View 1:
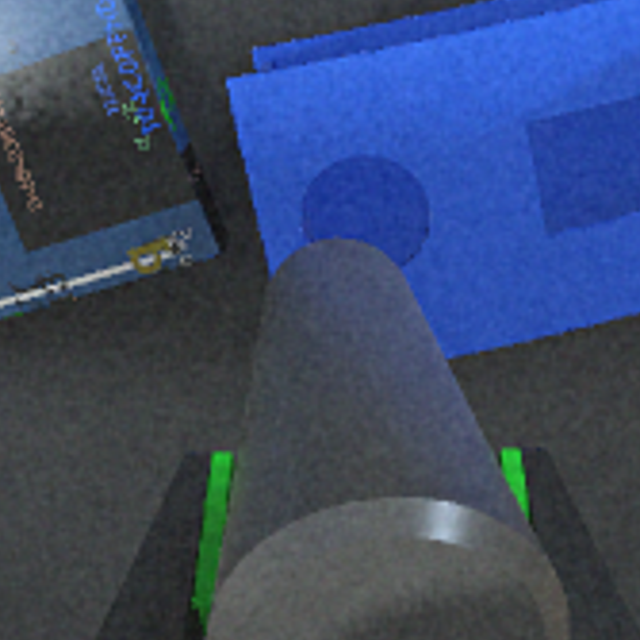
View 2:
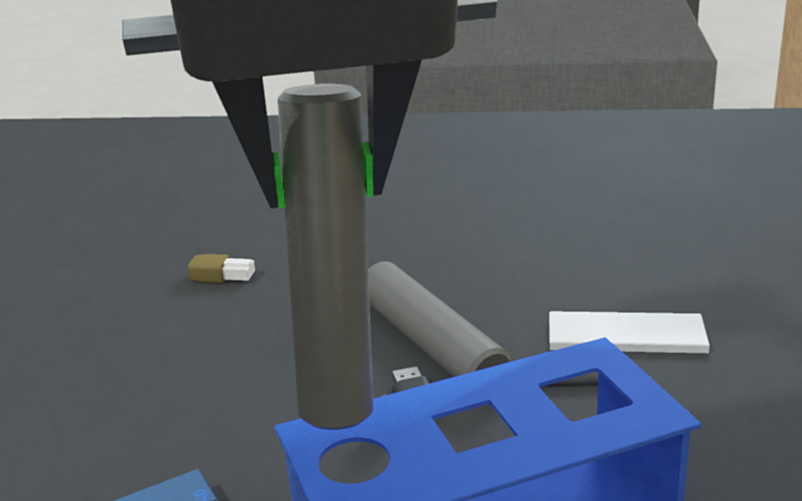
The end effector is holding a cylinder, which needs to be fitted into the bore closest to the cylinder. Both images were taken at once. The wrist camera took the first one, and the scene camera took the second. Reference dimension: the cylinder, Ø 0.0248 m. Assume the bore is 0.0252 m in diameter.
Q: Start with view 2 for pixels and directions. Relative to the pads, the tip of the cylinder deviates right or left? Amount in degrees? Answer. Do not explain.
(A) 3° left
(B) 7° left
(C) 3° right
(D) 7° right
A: A
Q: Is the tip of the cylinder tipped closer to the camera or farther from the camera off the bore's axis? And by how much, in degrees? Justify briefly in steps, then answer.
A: Tip at (336, 414)
50 mm back along its center line: (328, 271)
If it were straight, that would be at (321, 282)
The difference has a component of 11.4 px farther from the camera
At about 1.52 px/mm, that's 11.4 / 1.52 = 7.5 mm
Its rear end leans asin(7.5 / 50) = 9° that way, so its tip points closer to the camera
Answer: Closer, 9°
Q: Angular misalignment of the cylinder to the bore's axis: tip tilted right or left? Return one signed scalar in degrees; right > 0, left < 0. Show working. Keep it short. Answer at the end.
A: Tip at (336, 414)
50 mm back along its center line: (328, 271)
If it were straight, that would be at (321, 282)
The difference has a component of 7.9 px right
At about 3.24 px/mm, that's 7.9 / 3.24 = 2.4 mm
Its rear end leans asin(2.4 / 50) = 3° that way, so its tip points left
Answer: -3
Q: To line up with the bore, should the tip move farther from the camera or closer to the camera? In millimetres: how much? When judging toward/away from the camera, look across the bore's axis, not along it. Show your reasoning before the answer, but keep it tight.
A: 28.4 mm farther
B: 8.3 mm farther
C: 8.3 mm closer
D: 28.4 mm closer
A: View 2: tip at (336, 414), bore at (353, 459)
View 1: tip at (337, 306), bore at (365, 218)
Let g be the gap along the axis, d the offset away from view 2's camera, and s the offset to the right in view 2
s ≈ -4.4 mm
In view 2 it looks 15.1 mm out along the axis: 0.78 g + 0.62 d = 15.1
In view 1 it looks 15.2 mm out along the axis: 0.29 g - 0.95 d + 0.06 s = 15.2
Solving: g = 26.0 mm, d = -8.3 mm
Answer: B
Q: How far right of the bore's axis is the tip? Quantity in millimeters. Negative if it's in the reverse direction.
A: -4.4
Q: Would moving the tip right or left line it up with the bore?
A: Right
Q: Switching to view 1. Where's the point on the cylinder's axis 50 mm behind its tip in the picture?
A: (351, 402)
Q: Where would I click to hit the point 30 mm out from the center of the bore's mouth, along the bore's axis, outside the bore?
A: (366, 271)
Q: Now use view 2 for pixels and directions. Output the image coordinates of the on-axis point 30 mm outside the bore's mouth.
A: (346, 388)
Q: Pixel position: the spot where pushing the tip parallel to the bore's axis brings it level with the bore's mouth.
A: (343, 476)
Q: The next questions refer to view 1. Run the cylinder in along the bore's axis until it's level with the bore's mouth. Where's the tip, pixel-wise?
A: (340, 256)
